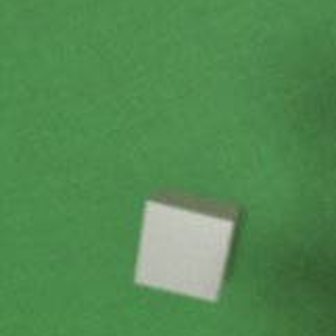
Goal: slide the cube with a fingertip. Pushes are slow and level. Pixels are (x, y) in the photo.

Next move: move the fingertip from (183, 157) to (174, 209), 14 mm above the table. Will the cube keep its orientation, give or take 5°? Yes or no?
No
